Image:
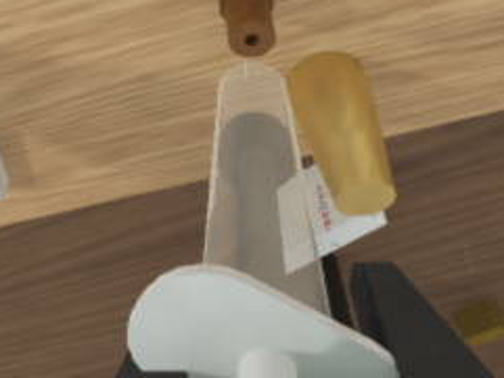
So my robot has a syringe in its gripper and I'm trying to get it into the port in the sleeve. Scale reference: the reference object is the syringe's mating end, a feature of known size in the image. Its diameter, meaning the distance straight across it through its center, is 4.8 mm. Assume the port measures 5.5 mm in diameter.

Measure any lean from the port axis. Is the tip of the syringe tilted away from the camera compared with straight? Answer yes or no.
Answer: yes
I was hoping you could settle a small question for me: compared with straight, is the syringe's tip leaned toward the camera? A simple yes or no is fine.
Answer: No
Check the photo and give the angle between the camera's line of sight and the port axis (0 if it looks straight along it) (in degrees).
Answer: 42°
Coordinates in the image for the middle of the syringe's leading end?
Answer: (250, 62)
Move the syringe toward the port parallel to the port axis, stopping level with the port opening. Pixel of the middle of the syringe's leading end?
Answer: (247, 42)
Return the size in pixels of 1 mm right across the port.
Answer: 2.8
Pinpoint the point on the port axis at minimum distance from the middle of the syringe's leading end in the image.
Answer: (255, 59)
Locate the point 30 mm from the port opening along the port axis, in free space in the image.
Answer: (264, 106)
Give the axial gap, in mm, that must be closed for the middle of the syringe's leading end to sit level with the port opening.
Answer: 9.8 mm
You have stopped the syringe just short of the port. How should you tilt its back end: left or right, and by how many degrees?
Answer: Right, 3°
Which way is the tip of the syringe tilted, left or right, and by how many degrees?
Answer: Right, 3 degrees
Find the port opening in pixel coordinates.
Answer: (252, 40)
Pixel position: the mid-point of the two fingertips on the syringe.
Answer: (275, 281)
